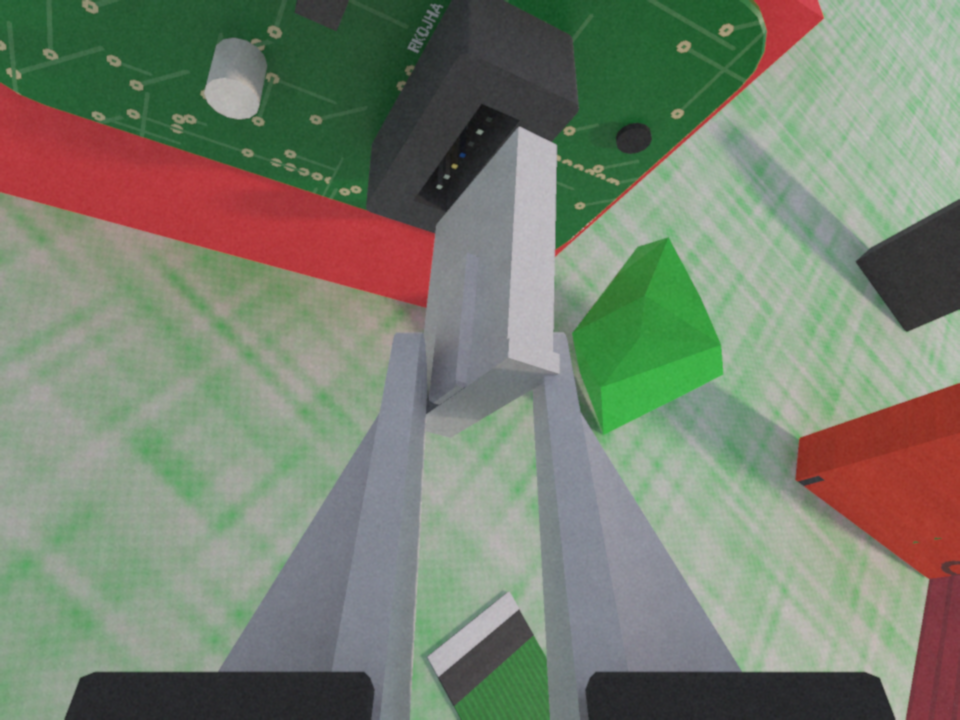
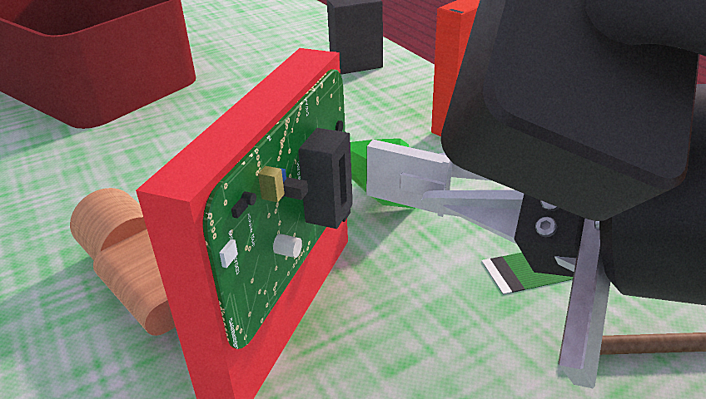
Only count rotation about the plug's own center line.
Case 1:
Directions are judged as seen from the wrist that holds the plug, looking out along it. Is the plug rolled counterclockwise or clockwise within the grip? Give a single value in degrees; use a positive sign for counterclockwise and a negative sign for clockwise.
-29
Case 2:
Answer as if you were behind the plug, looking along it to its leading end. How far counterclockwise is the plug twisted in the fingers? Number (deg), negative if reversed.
-29
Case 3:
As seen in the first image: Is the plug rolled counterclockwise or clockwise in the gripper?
Clockwise
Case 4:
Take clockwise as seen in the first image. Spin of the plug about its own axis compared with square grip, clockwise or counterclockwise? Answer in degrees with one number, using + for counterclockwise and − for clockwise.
-29
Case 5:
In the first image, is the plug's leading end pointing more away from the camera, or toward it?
Away
